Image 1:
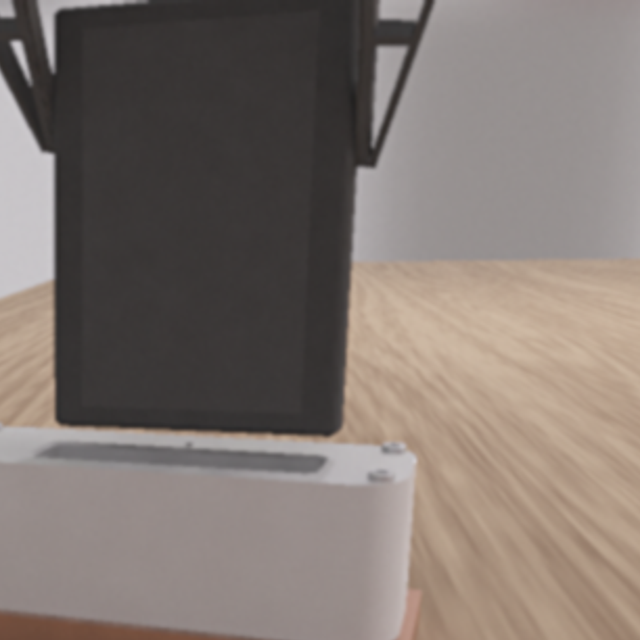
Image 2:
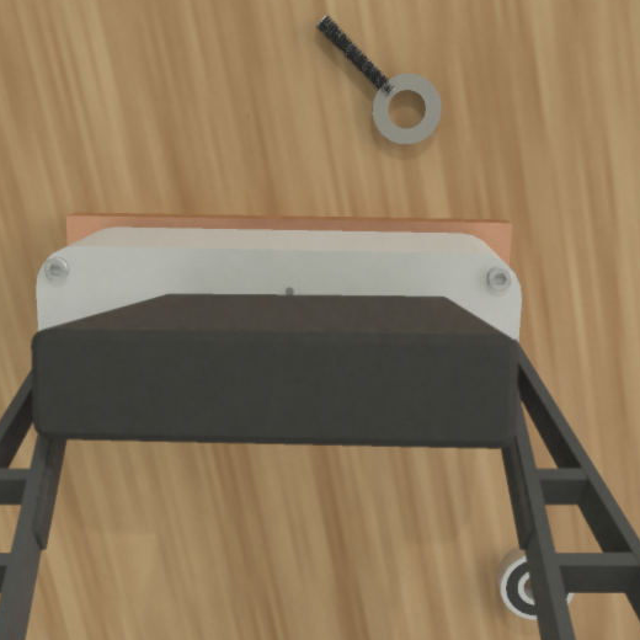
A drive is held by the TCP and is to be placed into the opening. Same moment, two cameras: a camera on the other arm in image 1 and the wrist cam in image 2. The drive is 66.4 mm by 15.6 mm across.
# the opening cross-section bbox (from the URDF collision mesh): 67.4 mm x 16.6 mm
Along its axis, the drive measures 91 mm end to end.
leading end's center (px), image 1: [196, 429]
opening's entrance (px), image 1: [175, 456]
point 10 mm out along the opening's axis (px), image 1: [174, 413]
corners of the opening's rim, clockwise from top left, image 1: [27, 455], [54, 440], [326, 456], [314, 473]
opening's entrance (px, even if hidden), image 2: [289, 341]
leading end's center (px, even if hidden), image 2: [304, 328]
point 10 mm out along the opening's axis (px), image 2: [286, 351]
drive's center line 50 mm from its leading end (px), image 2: [289, 354]
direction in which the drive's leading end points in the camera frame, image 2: [0.07, -0.12, 0.99]
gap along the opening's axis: 5 mm
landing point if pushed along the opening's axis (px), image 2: [305, 323]
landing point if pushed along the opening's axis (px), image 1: [196, 452]

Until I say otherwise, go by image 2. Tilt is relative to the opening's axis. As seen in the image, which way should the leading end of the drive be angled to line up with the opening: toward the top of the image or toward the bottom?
top

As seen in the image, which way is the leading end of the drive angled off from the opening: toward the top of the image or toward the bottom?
bottom

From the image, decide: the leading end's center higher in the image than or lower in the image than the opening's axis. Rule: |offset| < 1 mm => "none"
higher

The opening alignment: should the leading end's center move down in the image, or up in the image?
down

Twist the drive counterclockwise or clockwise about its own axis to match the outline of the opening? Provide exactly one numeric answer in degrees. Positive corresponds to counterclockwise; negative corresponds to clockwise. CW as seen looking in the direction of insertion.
-1

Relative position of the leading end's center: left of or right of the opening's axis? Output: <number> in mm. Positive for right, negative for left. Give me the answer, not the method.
4

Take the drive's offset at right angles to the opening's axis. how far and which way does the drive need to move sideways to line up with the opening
4 mm left
